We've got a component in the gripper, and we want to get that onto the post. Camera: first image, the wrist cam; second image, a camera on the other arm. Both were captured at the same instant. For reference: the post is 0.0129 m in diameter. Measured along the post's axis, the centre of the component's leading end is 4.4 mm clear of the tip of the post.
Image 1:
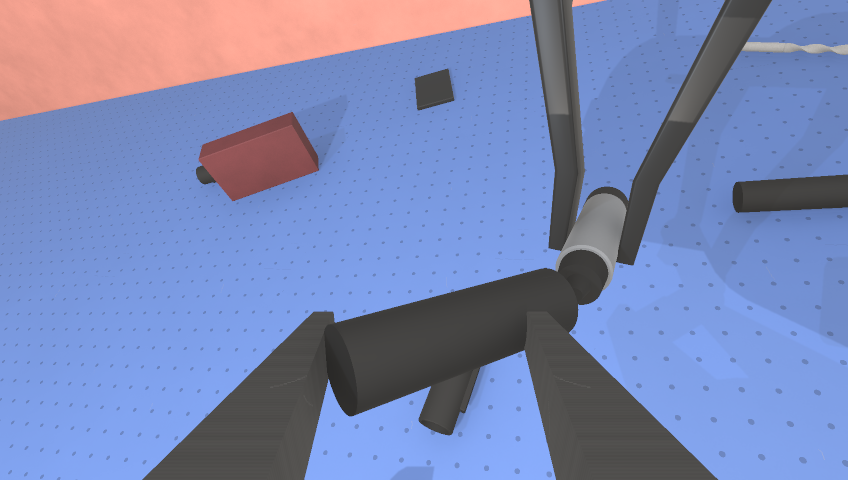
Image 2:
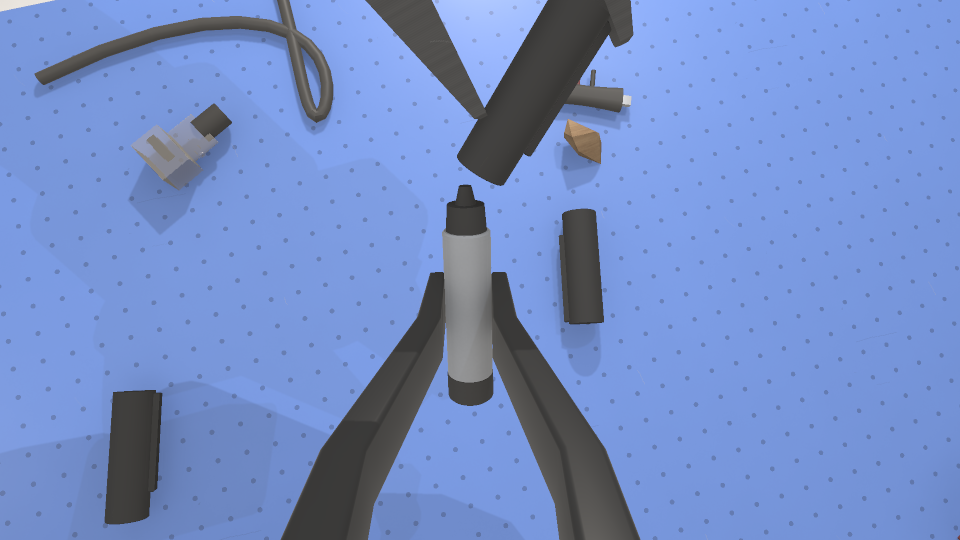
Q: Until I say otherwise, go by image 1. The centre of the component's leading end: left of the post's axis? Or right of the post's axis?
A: Left
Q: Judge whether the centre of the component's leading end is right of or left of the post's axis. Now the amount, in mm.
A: Left, 4.5 mm
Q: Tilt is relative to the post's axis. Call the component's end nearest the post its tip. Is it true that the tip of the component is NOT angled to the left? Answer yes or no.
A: yes
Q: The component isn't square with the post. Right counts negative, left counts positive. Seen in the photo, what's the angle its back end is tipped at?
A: 32°
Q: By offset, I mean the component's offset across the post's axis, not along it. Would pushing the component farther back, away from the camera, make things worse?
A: Yes
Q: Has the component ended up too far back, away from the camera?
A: Yes
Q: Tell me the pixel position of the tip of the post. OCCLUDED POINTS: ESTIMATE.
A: [574, 295]
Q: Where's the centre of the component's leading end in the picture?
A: [551, 301]
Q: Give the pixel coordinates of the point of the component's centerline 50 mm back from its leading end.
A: [362, 362]
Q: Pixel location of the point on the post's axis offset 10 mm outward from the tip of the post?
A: [567, 315]
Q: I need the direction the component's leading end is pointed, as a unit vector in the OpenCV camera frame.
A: [0.85, -0.15, 0.51]
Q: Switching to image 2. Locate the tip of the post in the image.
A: [465, 185]
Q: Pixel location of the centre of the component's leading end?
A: [480, 170]
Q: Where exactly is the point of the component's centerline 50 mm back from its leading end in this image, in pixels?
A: [574, 15]
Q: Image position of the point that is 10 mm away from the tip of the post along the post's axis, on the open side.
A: [464, 152]
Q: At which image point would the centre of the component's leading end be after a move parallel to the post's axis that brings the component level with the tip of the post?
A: [480, 185]
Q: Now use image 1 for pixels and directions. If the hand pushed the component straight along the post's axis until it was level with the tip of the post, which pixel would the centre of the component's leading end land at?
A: [555, 293]
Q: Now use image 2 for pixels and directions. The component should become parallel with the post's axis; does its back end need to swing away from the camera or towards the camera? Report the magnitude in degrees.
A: Away, 4°
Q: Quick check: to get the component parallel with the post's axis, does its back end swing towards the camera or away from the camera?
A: Away
